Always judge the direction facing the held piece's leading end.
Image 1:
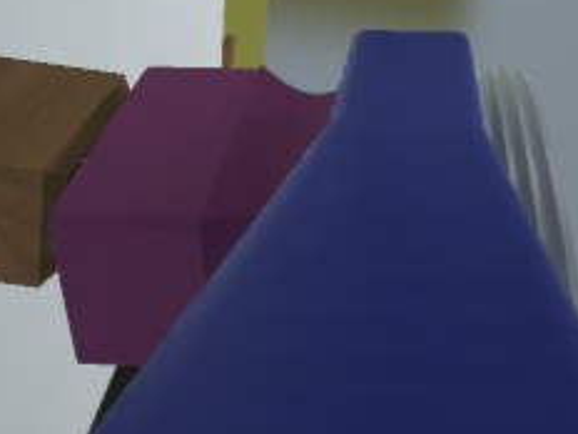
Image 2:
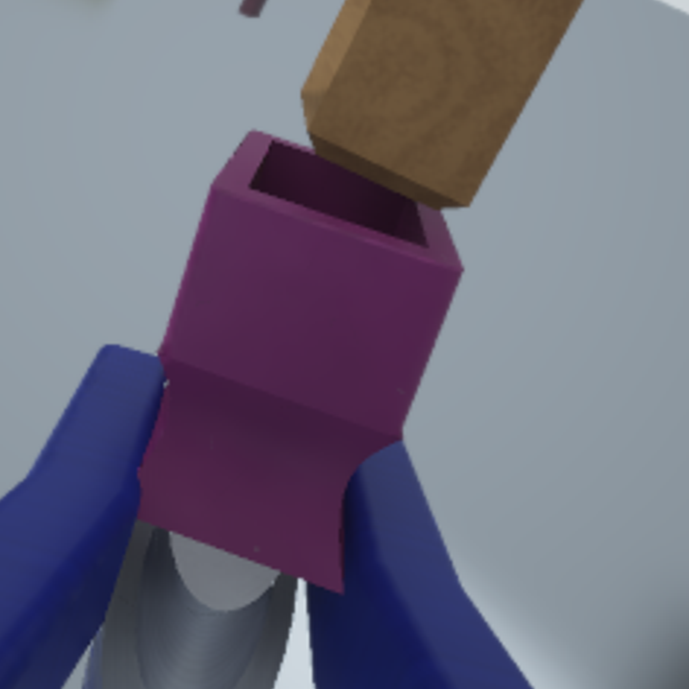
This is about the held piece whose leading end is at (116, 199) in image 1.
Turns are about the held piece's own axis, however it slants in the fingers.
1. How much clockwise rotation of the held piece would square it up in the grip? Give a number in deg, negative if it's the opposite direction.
-7
